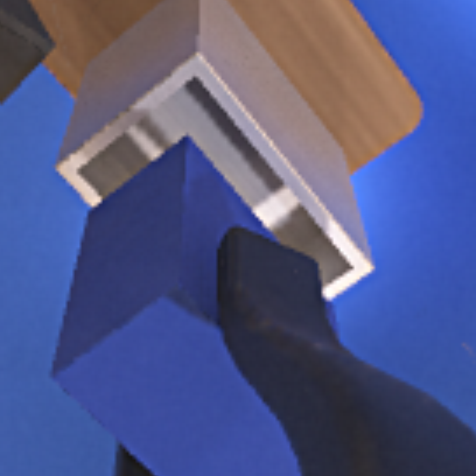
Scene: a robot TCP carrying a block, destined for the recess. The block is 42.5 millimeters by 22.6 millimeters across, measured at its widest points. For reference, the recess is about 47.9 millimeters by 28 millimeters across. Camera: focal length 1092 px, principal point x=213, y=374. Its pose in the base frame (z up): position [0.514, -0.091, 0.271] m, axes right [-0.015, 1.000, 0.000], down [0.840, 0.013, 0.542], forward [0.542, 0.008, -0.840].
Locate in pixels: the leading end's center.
x=214, y=258
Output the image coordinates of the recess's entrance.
x=218, y=220
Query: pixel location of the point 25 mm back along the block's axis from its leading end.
x=214, y=329
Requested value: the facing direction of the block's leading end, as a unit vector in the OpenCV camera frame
[0.00, -0.54, 0.84]
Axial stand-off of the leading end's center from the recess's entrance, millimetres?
9.5 mm
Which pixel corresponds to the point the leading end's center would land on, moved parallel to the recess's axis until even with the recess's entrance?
x=214, y=235
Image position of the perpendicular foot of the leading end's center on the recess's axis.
x=219, y=243
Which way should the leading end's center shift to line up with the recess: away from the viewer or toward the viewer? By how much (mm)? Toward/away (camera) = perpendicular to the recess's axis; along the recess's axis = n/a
3.1 mm toward
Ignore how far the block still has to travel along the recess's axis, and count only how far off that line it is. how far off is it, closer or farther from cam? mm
farther, 3.1 mm
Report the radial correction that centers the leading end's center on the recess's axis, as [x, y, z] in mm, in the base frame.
[-3.1, 0.8, 0.0]
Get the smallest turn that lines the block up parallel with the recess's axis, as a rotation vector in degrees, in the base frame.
[0, 0, 0]
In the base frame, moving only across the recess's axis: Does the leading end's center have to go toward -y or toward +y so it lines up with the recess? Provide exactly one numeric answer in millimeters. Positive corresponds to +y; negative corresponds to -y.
+0.8
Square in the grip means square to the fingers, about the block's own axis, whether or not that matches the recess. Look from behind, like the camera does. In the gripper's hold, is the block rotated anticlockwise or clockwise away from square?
It's rotated clockwise by 26 degrees.
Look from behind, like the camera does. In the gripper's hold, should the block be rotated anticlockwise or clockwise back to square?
It should be rotated anticlockwise by 26 degrees.
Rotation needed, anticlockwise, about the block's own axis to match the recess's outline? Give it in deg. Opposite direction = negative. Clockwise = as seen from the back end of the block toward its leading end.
0
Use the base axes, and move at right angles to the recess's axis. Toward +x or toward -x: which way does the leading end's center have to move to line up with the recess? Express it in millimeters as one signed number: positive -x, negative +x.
+3.1
